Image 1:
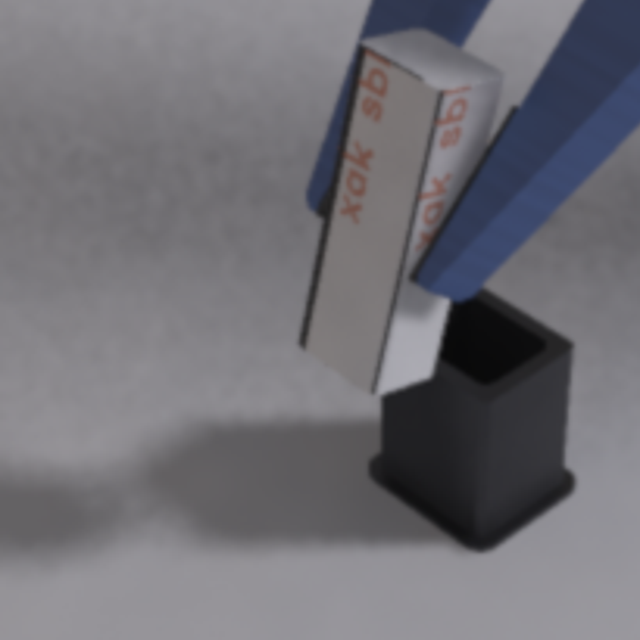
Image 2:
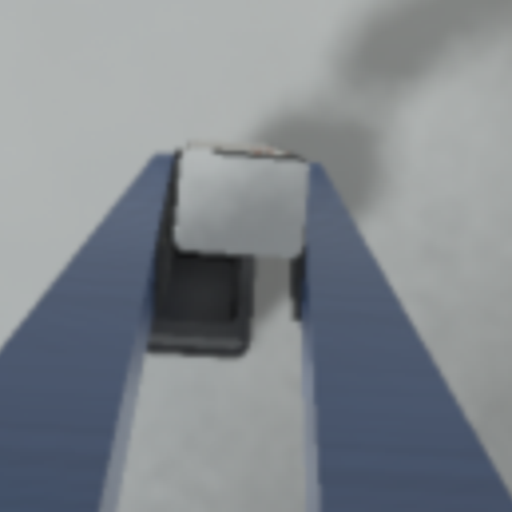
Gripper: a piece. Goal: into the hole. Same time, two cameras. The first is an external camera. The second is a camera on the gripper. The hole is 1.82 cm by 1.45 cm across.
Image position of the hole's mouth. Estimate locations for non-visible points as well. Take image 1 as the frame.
[476, 338]

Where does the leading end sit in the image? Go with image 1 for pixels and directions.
[364, 358]

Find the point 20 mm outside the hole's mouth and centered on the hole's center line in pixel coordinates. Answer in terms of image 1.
[479, 235]

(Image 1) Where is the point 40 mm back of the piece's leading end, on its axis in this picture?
[418, 117]

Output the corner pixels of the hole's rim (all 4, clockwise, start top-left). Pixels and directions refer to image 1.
[399, 332], [466, 290], [553, 344], [485, 389]

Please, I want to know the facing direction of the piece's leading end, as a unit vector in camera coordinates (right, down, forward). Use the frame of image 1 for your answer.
[-0.13, 0.83, 0.55]

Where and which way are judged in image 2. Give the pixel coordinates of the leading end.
[230, 179]

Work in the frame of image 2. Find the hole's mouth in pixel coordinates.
[189, 279]

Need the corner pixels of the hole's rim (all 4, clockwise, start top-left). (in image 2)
[142, 234], [242, 241], [237, 324], [134, 318]

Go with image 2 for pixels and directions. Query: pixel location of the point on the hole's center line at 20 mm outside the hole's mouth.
[192, 265]

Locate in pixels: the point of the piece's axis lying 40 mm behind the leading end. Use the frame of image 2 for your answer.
[239, 197]

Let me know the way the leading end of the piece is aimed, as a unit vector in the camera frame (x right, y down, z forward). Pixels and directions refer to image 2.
[-0.06, 0.12, 0.99]

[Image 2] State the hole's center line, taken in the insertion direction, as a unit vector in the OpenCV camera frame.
[-0.08, 0.37, 0.92]

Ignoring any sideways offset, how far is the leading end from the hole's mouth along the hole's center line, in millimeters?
3 mm

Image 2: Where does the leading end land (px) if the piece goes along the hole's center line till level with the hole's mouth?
[229, 183]

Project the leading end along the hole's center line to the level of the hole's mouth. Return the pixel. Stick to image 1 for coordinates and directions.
[364, 373]

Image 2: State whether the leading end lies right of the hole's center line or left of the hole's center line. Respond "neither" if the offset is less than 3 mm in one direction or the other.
right

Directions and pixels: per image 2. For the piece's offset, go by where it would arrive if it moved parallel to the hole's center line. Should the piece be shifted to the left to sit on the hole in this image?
Yes

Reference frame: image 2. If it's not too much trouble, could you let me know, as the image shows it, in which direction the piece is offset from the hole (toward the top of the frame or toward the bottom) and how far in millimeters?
Toward the top of the frame, 17 mm

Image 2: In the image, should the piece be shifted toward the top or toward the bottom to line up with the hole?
Toward the bottom

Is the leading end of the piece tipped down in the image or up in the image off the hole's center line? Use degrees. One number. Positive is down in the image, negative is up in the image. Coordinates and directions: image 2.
-15

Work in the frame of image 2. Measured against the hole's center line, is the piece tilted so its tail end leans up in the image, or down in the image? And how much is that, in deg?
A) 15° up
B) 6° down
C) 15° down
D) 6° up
C
